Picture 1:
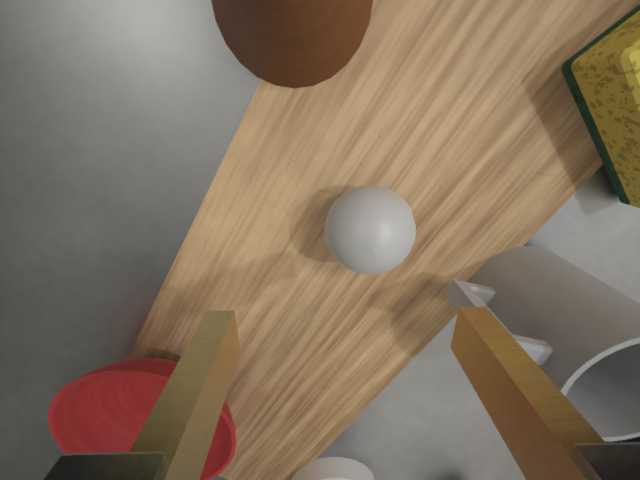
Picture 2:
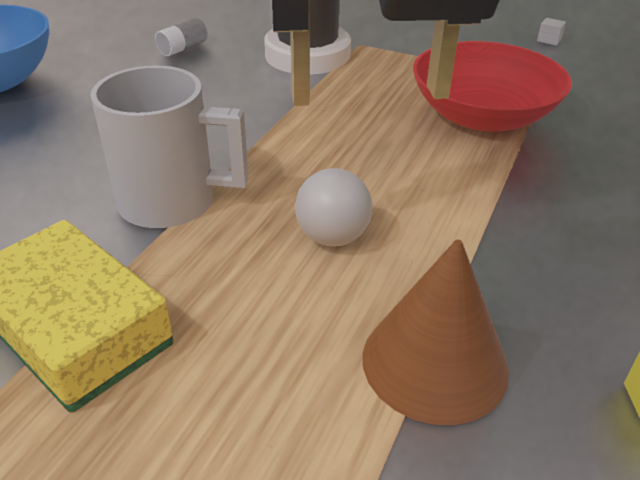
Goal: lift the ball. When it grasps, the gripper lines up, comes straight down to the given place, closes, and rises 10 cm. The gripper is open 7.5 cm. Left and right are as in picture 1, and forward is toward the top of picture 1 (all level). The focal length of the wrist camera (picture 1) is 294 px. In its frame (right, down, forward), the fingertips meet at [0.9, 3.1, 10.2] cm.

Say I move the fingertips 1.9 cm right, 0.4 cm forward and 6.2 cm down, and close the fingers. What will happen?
It slips out of the fingers as they lift.

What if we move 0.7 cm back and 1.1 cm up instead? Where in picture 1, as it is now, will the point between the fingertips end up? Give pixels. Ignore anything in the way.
[348, 368]

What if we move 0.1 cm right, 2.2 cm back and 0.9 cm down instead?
[344, 355]
